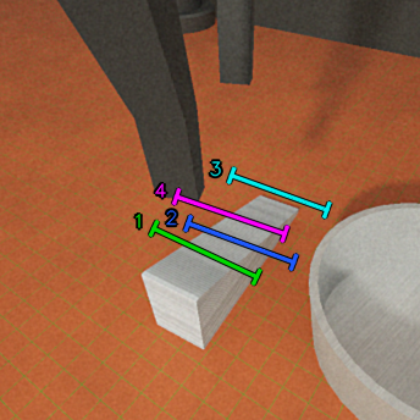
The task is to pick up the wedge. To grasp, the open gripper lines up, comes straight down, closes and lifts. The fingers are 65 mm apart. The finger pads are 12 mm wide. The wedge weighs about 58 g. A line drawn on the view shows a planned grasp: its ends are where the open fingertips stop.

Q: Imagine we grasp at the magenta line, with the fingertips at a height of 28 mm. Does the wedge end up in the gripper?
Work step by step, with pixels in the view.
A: Open fingertips: (176, 196) and (284, 233)
Way in: clear.
Between the pads: nothing. They close 6 mm short of it.
Answer: No
